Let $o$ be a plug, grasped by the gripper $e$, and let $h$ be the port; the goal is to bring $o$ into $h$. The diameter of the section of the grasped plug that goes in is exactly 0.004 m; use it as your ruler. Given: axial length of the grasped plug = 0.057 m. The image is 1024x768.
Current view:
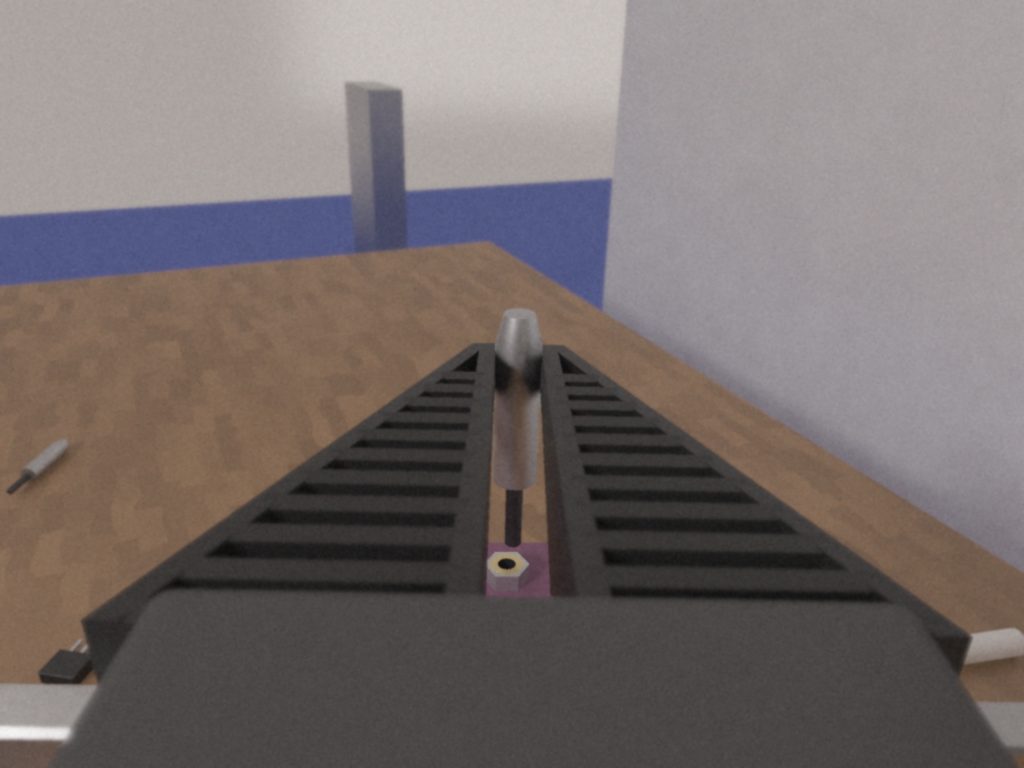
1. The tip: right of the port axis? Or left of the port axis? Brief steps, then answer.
Tip at (512, 544), port at (506, 564)
Gap along the axis ≈ 4.0 mm
Pushed straight in, it lands at (512, 557)
Its miss has a component of 5.5 px right
Scale that way ≈ 4.26 px/mm
Offset = 5.5 / 4.26 = 1.3 mm
=> Right
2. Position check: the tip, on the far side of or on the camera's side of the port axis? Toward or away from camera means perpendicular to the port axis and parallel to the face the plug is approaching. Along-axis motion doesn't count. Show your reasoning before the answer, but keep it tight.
Tip at (512, 544), port at (506, 564)
Gap along the axis ≈ 4.0 mm
Pushed straight in, it lands at (512, 557)
Its miss has a component of 6.3 px away from the camera
Scale that way ≈ 2.67 px/mm
Offset = 6.3 / 2.67 = 2.4 mm
=> Far side
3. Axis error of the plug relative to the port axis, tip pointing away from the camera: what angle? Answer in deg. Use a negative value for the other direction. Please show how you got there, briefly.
Tip at (512, 544)
50 mm back along its center line: (518, 346)
If it were straight, that would be at (518, 346)
The difference has a component of 0.0 px towards the camera
At about 1.82 px/mm, that's 0.0 / 1.82 = 0.0 mm
Its back end leans asin(0.0 / 50) = 0° that way
=> 0
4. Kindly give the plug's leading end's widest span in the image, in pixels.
12
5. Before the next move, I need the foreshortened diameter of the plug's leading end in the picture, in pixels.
7
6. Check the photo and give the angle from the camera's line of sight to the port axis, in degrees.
52
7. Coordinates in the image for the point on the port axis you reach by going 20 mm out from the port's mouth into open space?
(508, 491)
